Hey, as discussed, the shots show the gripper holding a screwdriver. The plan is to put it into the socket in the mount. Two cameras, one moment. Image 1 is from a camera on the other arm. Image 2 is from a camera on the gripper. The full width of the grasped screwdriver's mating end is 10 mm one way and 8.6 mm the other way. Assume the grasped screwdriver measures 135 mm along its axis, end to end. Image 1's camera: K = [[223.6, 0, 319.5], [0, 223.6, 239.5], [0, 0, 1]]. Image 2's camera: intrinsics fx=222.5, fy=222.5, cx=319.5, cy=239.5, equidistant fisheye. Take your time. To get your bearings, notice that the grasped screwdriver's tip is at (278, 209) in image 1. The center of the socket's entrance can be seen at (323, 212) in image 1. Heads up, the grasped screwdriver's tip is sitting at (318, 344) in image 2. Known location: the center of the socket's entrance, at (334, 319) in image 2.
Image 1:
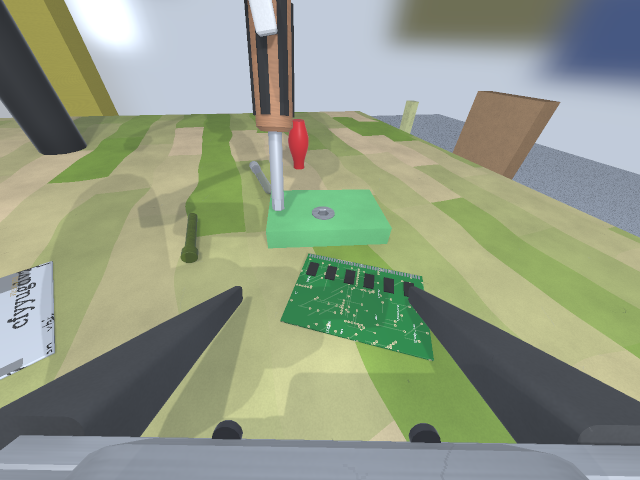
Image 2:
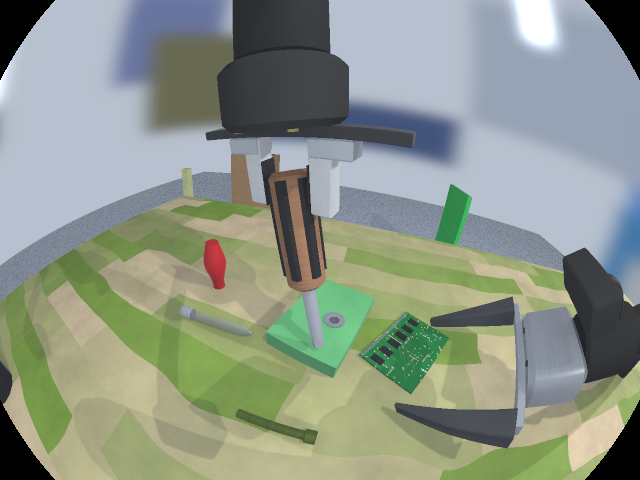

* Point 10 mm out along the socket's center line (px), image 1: (323, 202)
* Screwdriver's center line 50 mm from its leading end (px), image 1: (275, 145)
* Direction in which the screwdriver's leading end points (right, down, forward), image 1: [-0.04, 0.90, 0.43]
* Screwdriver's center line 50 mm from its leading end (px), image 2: (309, 295)
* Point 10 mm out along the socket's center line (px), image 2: (335, 312)
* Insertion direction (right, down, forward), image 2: [-0.09, 0.89, 0.45]
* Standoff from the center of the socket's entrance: 5.8 mm
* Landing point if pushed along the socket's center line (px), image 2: (317, 348)
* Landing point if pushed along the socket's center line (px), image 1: (278, 215)

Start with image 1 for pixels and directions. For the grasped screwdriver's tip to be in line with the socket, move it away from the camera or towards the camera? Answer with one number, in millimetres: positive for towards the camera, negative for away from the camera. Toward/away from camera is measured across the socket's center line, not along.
-4.5

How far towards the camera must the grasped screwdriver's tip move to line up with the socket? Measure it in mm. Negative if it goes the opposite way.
-4.5

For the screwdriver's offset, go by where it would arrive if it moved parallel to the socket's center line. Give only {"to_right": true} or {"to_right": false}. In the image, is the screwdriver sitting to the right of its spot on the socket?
{"to_right": false}

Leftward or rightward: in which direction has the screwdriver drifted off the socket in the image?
Leftward

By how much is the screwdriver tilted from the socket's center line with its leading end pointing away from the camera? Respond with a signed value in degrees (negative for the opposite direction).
-14

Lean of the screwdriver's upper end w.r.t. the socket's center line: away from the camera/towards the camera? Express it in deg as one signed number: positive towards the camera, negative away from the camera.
-14

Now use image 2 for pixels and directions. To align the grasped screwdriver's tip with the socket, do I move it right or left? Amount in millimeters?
Right, 10.0 mm

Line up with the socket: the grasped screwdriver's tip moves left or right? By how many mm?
Right, 10.0 mm
